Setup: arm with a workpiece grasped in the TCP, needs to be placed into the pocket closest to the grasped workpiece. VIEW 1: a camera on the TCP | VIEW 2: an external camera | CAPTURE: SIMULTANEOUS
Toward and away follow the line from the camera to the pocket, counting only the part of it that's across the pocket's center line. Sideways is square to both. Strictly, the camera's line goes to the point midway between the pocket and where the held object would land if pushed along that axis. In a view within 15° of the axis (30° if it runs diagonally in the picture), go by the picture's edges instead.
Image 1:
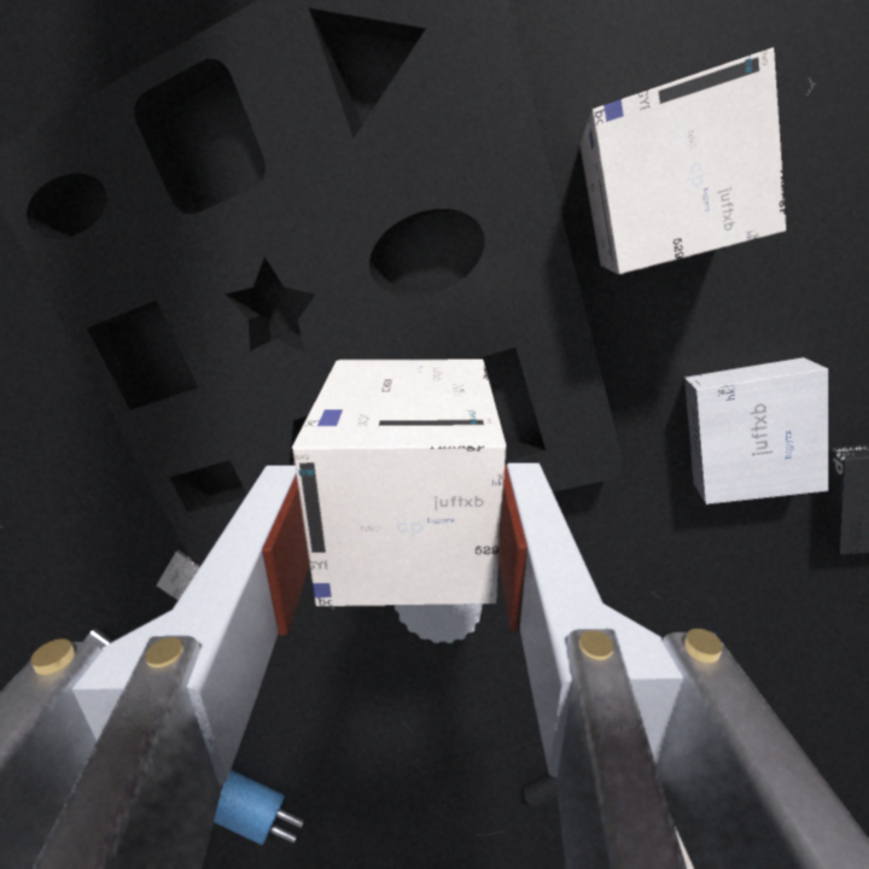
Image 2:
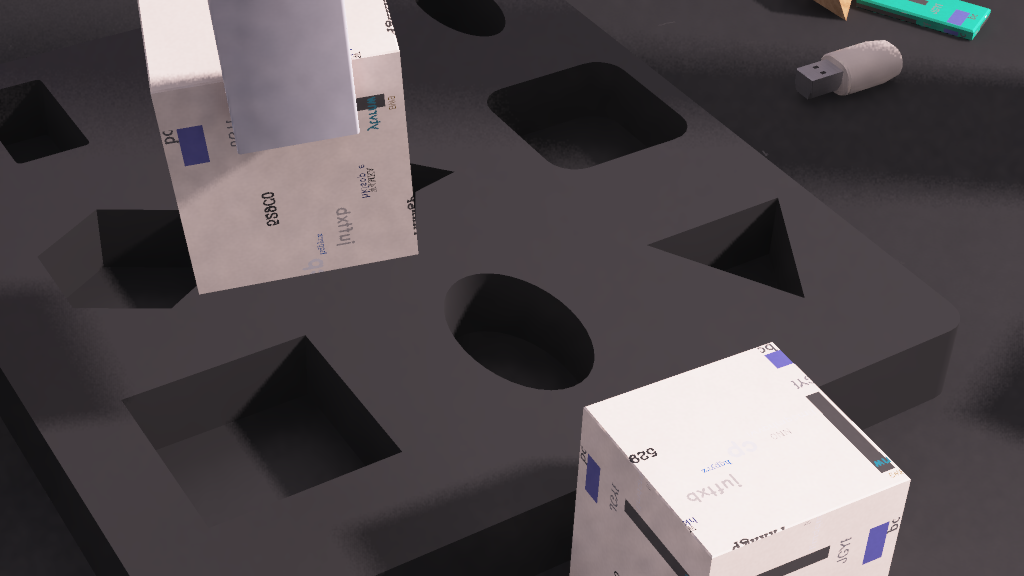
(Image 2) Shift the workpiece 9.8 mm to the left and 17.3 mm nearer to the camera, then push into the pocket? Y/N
No. Tilt the workpiece's rear end 5° to the right and 12° further from the camera, pivoting on its leading end. Roll it 19° anticlockwise, as seen from its rear end. Then make that move, and slide it straight in.
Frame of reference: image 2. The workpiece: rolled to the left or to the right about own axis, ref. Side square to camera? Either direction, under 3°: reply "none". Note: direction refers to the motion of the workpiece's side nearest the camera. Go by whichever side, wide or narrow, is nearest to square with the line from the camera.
none
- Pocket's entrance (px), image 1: [478, 414]
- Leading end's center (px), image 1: [411, 425]
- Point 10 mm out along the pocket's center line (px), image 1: [475, 422]
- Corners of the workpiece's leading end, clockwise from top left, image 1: [337, 360], [482, 359], [478, 482], [348, 484]
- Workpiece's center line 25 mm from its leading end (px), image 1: [408, 463]
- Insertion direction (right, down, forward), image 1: [0.18, -0.35, 0.92]
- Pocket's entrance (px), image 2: [260, 425]
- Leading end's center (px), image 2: [293, 195]
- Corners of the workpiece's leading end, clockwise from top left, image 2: [175, 138], [380, 103], [418, 255], [199, 295]
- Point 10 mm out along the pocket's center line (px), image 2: [257, 391]
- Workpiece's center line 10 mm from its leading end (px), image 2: [288, 162]
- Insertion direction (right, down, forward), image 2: [-0.04, 0.79, 0.62]
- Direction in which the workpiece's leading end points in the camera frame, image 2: [0.02, 0.63, 0.77]
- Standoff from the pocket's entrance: 48.9 mm
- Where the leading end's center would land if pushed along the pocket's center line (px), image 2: [301, 371]
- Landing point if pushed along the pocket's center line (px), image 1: [440, 386]
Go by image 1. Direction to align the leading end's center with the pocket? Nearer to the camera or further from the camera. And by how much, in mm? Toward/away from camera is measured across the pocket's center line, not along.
3.0 mm further
